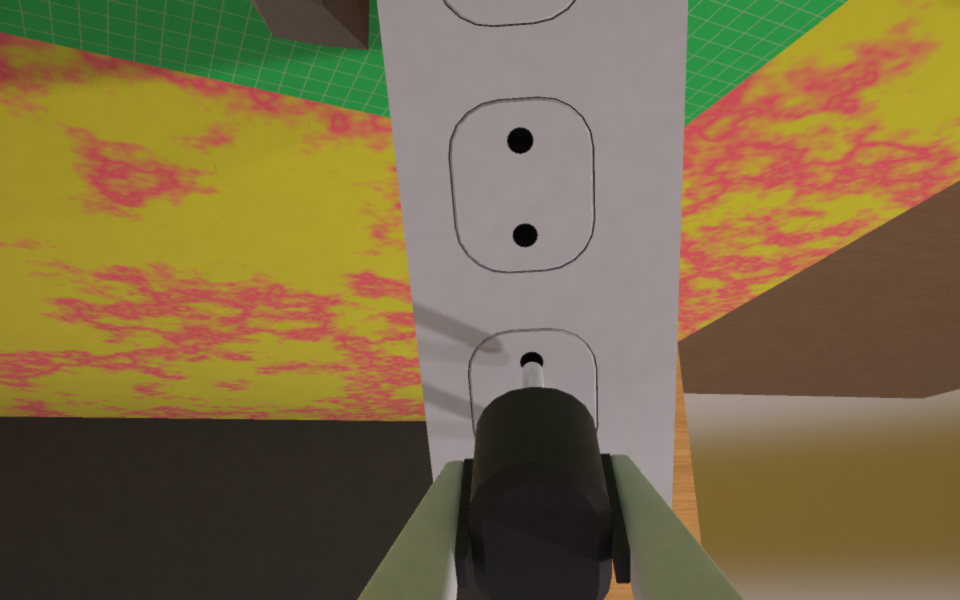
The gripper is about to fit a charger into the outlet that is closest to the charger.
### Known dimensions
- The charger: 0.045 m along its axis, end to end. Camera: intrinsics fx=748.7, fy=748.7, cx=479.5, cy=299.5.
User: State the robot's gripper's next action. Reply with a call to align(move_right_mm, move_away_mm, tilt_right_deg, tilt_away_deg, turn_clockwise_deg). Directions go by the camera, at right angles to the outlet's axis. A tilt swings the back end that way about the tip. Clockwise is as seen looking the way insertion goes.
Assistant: align(0.0, 0.2, 0, 0, 0)

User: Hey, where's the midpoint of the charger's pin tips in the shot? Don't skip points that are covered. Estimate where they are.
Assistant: (534, 408)

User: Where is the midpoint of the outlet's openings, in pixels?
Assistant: (533, 400)

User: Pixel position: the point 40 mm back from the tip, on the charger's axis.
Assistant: (540, 534)

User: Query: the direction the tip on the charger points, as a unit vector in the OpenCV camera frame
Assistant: [0.04, -0.39, 0.92]

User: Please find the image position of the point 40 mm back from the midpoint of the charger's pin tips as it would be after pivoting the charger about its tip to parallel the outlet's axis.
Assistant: (540, 534)

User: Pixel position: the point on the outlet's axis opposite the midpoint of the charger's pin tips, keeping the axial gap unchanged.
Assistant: (534, 409)

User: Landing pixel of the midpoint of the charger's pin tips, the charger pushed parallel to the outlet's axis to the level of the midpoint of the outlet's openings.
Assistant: (533, 399)

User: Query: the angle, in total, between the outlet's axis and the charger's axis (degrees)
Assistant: 0°
